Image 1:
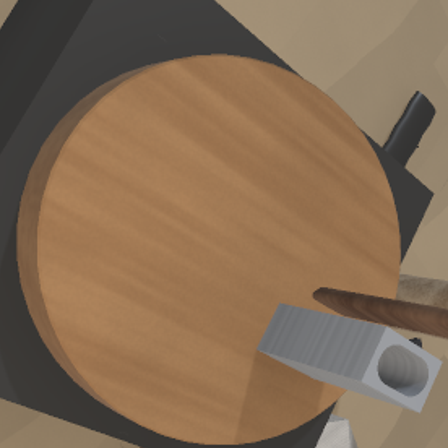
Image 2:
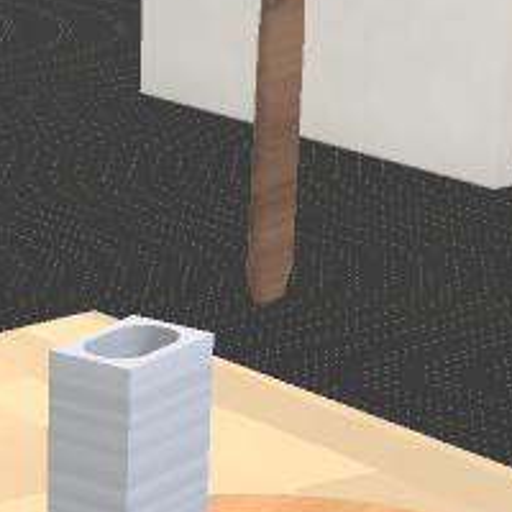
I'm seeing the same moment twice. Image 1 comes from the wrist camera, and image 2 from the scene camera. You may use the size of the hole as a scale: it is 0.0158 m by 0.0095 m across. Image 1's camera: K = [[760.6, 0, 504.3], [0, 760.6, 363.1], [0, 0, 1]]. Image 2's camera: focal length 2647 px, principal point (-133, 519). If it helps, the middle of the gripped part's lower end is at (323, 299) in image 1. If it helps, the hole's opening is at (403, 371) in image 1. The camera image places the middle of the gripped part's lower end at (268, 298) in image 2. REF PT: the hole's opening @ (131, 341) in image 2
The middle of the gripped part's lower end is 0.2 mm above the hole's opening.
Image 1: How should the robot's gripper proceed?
Shift the gripped part 10.8 mm toward the bottom of the picture and 25.6 mm to the far side. Then slide it straight in.
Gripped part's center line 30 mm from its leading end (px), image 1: (420, 318)
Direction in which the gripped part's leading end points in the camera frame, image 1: [-0.73, -0.17, 0.66]
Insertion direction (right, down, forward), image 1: [-0.73, -0.17, 0.66]
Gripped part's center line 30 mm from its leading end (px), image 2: (278, 89)
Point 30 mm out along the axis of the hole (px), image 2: (137, 124)
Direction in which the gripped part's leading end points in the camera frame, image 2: [0.01, 0.93, 0.37]
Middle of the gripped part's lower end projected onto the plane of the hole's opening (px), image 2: (268, 299)
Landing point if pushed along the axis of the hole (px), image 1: (322, 299)

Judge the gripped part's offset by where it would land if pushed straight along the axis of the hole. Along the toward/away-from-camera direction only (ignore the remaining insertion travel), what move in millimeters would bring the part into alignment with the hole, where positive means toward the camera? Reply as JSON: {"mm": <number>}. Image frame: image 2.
{"mm": 20.6}

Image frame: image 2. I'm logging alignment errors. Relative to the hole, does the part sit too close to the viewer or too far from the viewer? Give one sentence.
It sits too far from the viewer.
